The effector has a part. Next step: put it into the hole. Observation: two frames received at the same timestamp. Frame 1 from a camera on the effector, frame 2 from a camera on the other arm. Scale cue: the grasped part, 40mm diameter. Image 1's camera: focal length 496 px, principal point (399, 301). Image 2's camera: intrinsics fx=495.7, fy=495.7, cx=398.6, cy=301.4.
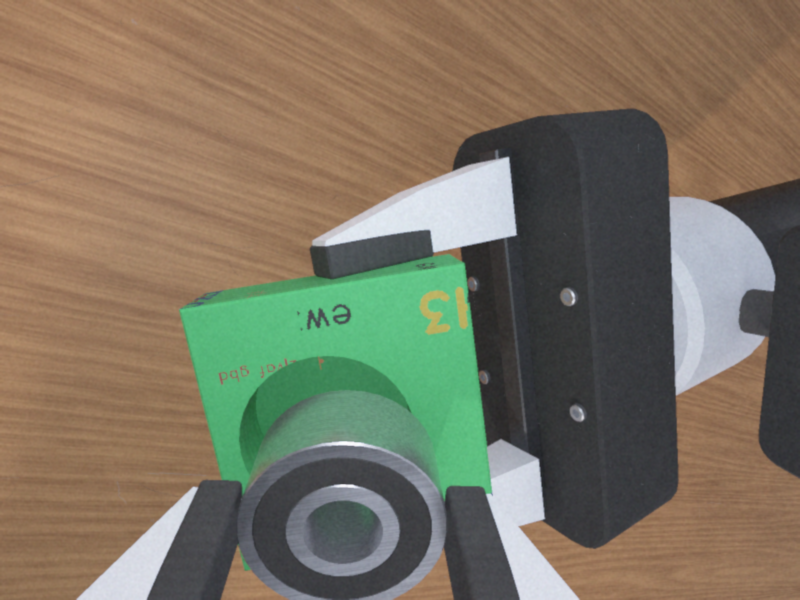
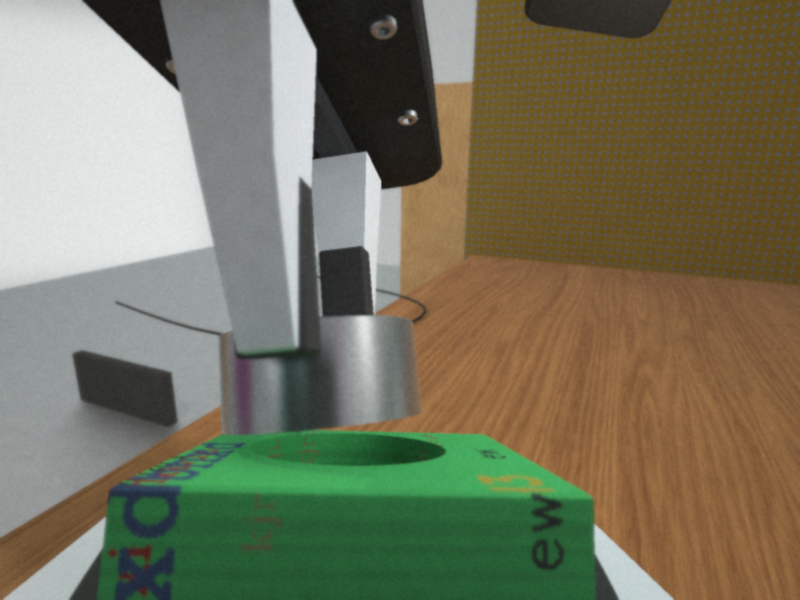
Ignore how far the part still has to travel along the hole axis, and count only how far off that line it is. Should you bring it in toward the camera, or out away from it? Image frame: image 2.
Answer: Out away from it
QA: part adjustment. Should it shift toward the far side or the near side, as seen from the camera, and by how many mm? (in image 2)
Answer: Far side, 4 mm
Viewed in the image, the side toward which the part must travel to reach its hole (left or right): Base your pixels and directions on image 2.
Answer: Right
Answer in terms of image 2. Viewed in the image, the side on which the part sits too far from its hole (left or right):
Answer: Left
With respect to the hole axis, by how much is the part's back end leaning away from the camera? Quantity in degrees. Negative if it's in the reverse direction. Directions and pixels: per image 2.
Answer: 3
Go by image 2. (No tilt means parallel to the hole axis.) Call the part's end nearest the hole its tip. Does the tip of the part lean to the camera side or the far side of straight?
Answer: It leans to the camera side, by 3°.
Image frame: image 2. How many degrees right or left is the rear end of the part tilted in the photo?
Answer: 7° left.
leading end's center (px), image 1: (347, 468)
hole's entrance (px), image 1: (328, 439)
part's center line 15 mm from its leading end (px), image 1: (344, 517)
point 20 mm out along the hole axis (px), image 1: (321, 488)
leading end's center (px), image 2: (324, 421)
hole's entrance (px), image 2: (349, 446)
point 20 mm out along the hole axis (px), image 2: (354, 351)
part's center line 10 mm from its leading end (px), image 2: (321, 372)
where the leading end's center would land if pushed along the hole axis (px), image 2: (323, 448)
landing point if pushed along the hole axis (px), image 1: (348, 456)
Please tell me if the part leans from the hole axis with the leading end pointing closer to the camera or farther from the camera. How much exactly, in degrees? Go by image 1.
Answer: closer, 7 deg
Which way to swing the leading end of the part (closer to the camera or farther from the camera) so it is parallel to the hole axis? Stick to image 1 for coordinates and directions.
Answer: farther
